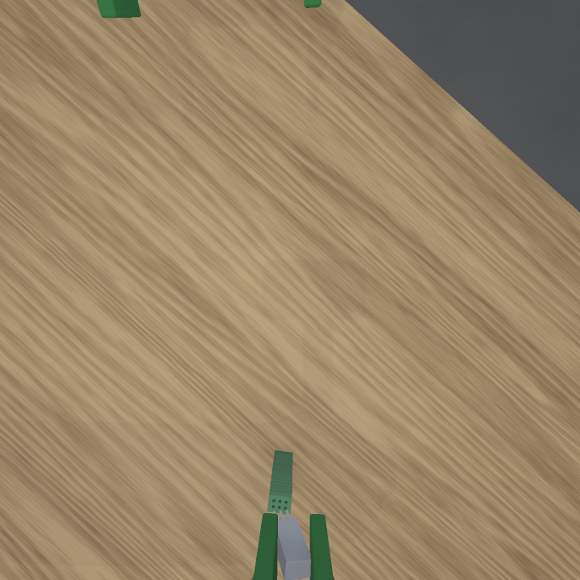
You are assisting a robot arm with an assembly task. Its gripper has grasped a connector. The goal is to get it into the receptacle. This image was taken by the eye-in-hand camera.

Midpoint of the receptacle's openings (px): [279, 504]
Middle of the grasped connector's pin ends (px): [280, 514]
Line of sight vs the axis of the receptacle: 32.1°
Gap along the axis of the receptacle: 11.1 mm
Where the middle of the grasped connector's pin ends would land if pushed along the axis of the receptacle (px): [281, 497]
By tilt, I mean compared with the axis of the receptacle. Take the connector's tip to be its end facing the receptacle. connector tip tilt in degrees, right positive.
-15.8
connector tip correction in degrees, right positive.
15.8
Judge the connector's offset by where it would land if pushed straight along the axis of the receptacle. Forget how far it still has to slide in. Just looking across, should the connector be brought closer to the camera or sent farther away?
farther away
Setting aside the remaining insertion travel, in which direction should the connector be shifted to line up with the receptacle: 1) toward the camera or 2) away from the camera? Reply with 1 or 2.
2
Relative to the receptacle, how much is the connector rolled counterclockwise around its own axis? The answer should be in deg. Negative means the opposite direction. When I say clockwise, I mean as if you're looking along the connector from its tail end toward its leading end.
0.5
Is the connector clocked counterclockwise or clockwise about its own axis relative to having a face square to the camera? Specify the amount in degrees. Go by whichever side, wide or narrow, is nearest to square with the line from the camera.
23.8° clockwise
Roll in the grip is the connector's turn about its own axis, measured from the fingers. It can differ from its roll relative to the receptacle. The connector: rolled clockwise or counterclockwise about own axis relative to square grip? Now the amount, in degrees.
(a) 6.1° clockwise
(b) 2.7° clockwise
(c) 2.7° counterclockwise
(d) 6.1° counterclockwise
a
